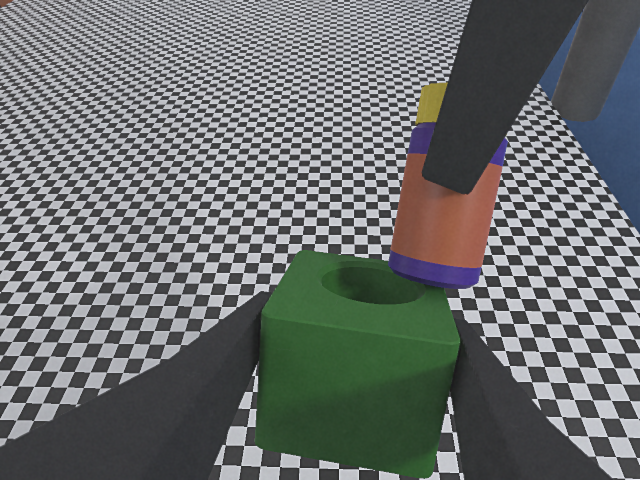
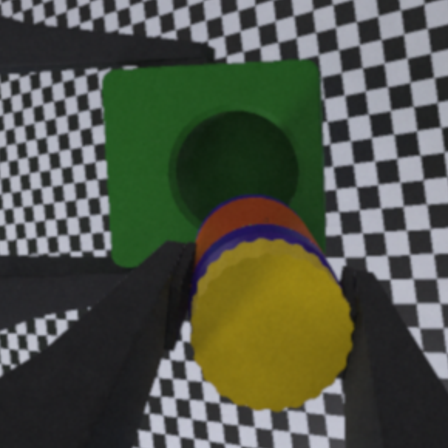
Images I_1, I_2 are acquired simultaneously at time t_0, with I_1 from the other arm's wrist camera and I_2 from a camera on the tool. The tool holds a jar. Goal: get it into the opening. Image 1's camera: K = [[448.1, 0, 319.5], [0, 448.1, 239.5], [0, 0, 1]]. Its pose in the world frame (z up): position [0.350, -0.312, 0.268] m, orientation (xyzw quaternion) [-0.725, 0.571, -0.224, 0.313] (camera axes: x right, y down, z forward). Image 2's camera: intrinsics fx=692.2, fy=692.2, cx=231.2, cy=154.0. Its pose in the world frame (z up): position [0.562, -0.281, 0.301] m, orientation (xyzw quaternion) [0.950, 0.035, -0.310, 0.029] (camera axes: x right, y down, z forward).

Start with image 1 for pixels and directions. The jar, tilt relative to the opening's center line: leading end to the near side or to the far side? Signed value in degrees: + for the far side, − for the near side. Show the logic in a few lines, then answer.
Leading end at (431, 277)
20 mm back along its center line: (441, 221)
If it were straight, that would be at (440, 223)
The difference has a component of 2.4 px to the far side
At about 0.7 px/mm, that's 2.4 / 0.7 = 3.4 mm
Its tail end leans asin(3.4 / 20) = 10° that way, so its leading end points to the near side
So: -10

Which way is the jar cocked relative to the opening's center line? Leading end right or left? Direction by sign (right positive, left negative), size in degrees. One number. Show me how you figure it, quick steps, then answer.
Leading end at (431, 277)
20 mm back along its center line: (441, 221)
If it were straight, that would be at (440, 223)
The difference has a component of 1.6 px right
At about 3.01 px/mm, that's 1.6 / 3.01 = 0.5 mm
Its tail end leans asin(0.5 / 20) = 1° that way, so its leading end points left
So: -1

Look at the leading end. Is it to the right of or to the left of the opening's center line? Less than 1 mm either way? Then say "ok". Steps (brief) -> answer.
Leading end at (431, 277), opening at (370, 280)
Gap along the axis ≈ 2.5 mm
Pushed straight in, it lands at (430, 284)
Its miss has a component of 59.2 px right
Scale that way ≈ 2.89 px/mm
Offset = 59.2 / 2.89 = 20.5 mm
So: right

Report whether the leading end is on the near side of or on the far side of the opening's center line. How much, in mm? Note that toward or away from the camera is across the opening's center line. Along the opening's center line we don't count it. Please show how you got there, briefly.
Leading end at (431, 277), opening at (370, 280)
Gap along the axis ≈ 2.5 mm
Pushed straight in, it lands at (430, 284)
Its miss has a component of 6.0 px to the far side
Scale that way ≈ 1.04 px/mm
Offset = 6.0 / 1.04 = 5.8 mm
So: far side, 5.8 mm
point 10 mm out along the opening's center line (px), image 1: (374, 253)
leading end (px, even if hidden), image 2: (252, 249)
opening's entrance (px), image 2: (235, 173)
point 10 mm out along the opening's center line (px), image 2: (230, 176)
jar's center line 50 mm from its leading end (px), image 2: (266, 309)
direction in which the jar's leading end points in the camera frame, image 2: [-0.03, -0.10, 0.99]
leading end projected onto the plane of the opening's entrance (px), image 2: (253, 248)
